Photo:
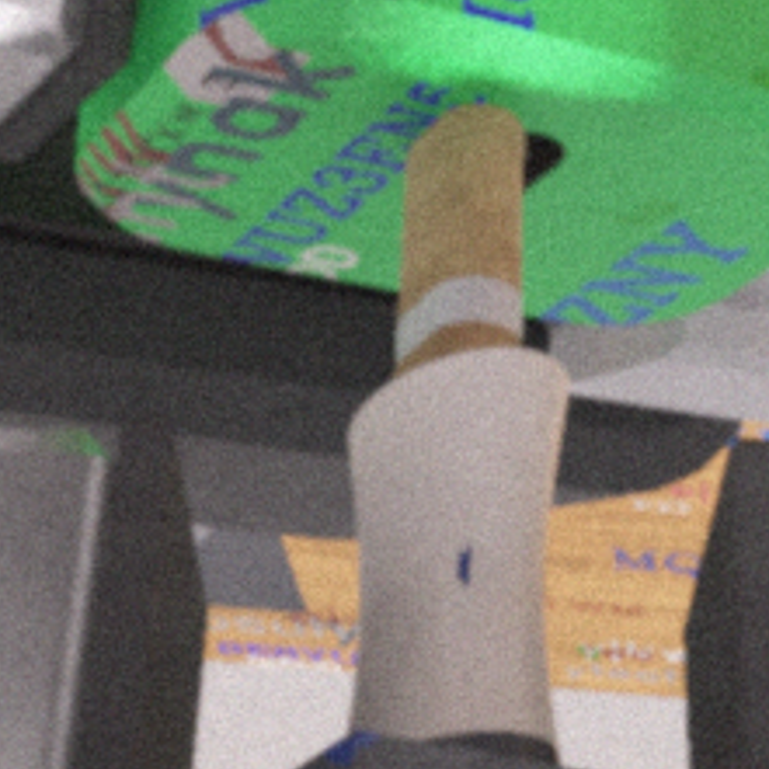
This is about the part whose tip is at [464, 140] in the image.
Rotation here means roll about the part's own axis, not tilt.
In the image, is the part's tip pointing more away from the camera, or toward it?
away
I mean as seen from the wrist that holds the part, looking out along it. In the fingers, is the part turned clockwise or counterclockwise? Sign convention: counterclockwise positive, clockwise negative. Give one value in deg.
-25.7
